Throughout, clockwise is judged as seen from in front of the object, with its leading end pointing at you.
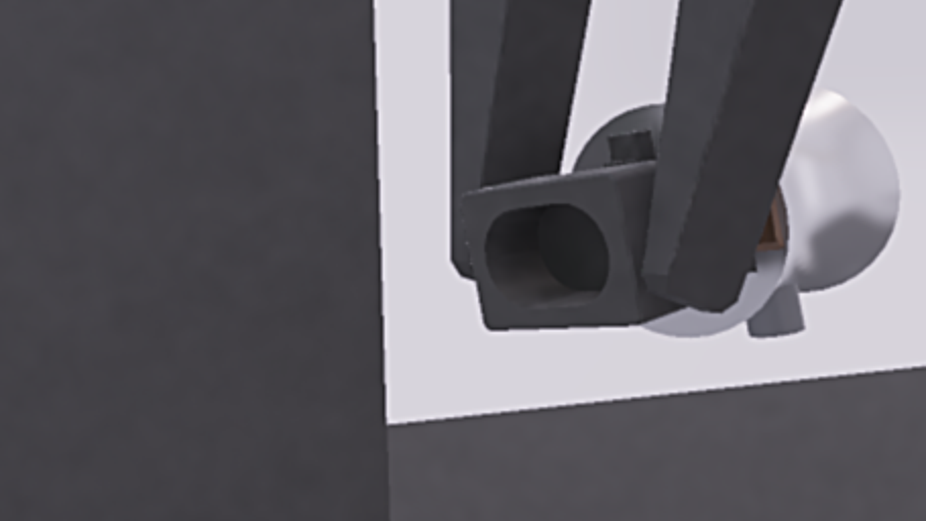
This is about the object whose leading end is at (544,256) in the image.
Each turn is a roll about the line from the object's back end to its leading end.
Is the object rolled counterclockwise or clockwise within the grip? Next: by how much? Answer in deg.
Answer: 6.7 deg counterclockwise
